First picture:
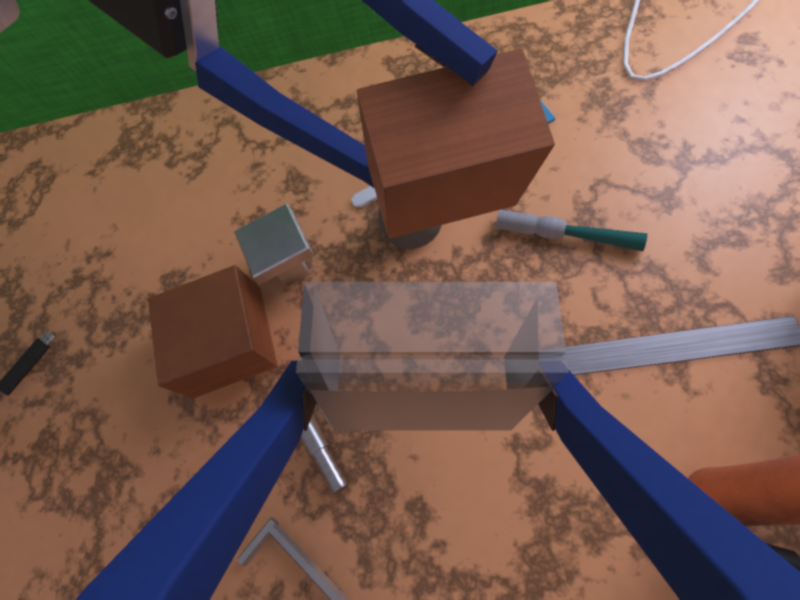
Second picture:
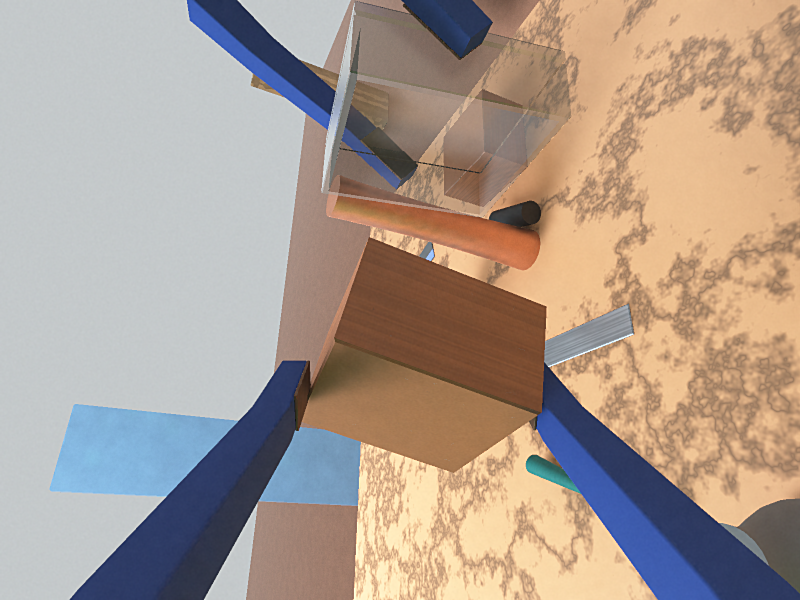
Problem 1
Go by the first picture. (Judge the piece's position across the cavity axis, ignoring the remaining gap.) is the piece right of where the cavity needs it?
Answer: yes

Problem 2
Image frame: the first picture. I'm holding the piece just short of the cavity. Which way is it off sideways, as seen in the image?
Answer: Right.

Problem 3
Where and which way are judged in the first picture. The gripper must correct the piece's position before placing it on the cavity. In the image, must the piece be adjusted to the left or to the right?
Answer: To the left

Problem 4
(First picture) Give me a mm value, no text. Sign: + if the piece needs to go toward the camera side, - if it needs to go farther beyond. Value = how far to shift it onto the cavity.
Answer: 5

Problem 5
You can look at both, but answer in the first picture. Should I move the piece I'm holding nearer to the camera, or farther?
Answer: I should move it nearer.

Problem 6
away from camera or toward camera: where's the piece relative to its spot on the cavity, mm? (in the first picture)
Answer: away from camera, 5 mm

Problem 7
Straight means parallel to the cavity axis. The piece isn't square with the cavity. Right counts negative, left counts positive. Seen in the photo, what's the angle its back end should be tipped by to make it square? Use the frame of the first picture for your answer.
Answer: -14°

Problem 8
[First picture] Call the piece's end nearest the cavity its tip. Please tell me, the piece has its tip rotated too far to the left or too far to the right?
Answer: Too far to the right.

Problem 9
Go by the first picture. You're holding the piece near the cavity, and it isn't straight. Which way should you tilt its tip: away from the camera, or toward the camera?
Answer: toward

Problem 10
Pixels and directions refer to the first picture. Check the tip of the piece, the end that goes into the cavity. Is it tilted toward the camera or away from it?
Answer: Away from it

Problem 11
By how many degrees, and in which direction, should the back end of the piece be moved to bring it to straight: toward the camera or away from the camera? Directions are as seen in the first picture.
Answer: 17°, away from the camera
